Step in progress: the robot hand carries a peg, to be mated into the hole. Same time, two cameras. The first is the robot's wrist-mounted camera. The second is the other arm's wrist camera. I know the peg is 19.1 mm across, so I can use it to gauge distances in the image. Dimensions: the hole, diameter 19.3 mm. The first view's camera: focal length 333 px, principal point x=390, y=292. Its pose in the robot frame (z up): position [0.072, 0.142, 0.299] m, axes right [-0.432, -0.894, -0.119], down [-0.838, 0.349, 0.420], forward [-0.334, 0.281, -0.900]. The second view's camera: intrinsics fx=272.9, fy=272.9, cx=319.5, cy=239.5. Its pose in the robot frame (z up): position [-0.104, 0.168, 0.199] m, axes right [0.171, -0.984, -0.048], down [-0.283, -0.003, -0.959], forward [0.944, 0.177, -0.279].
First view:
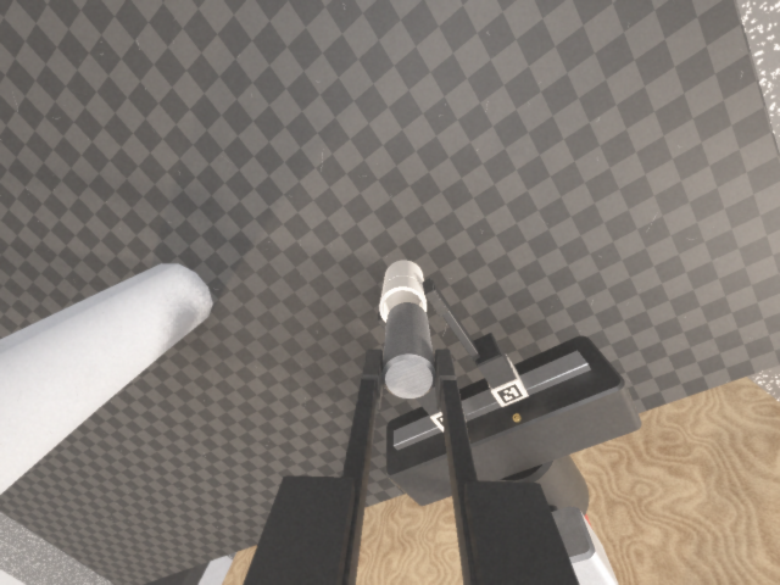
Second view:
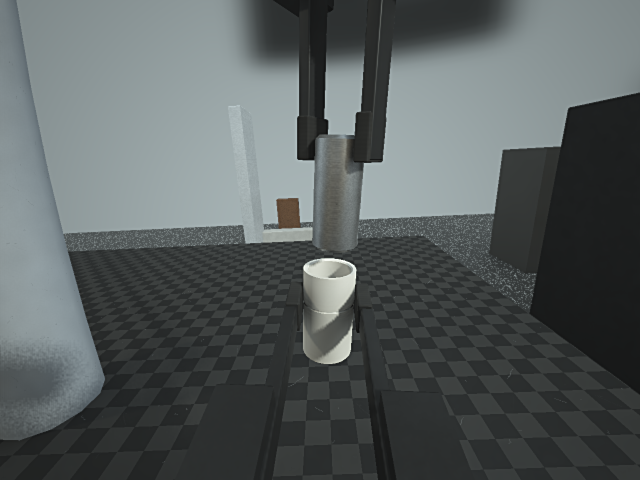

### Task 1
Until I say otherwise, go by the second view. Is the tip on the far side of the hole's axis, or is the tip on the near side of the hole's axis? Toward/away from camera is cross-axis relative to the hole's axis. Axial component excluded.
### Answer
near side

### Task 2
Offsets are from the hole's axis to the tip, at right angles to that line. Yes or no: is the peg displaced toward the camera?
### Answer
Yes
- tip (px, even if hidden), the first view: x=407, y=319
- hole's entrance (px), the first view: x=402, y=308
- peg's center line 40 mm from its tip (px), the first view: x=408, y=372
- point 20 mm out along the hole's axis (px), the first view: x=402, y=328
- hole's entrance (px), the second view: x=329, y=267
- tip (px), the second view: x=334, y=246
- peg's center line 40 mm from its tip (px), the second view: x=340, y=147
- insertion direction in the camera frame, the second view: [-0.02, 0.95, 0.30]
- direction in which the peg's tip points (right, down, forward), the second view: [-0.04, 0.95, 0.31]
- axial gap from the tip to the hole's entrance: 10.7 mm
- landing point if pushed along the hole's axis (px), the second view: x=333, y=269
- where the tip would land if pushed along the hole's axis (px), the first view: x=407, y=309

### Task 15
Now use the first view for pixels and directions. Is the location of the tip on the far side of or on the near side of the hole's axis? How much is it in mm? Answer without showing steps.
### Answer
far side, 0.3 mm

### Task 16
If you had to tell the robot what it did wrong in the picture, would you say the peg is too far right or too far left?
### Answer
I'd say it's too far right.
